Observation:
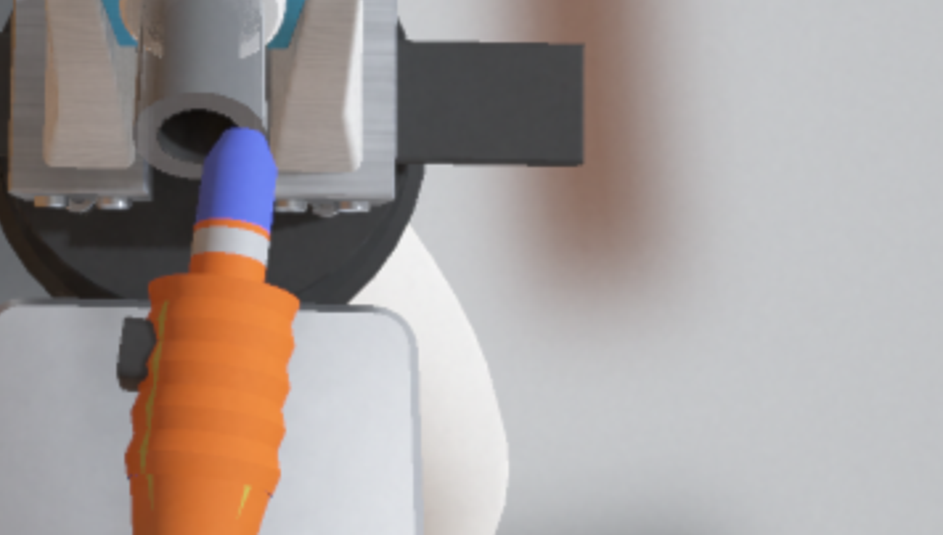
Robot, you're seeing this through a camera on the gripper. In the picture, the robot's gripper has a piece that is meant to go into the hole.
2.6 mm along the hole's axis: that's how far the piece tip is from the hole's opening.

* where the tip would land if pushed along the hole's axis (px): [244, 105]
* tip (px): [244, 135]
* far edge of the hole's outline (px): [199, 162]

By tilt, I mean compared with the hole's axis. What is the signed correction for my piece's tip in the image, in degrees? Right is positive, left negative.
-6.5°

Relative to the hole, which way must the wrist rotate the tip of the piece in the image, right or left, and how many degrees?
Left, 6.5 degrees
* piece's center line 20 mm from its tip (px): [206, 436]

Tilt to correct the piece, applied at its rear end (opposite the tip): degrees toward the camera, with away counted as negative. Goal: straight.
19.0°
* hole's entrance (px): [199, 137]
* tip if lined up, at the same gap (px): [198, 166]

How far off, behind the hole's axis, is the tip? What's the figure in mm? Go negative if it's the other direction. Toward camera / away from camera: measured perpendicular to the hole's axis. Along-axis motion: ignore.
-3.3

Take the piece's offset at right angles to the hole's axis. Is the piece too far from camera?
No
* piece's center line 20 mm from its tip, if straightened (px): [244, 400]
